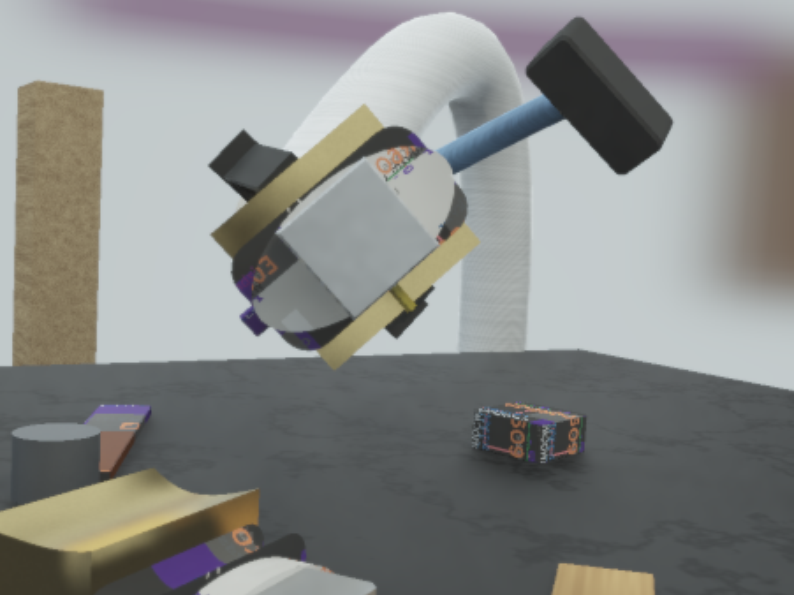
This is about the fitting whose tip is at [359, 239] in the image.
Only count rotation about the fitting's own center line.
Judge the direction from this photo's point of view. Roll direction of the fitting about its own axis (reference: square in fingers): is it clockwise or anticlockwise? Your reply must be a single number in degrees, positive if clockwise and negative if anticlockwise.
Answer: 6
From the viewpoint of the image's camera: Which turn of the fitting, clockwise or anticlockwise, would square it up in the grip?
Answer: Anticlockwise
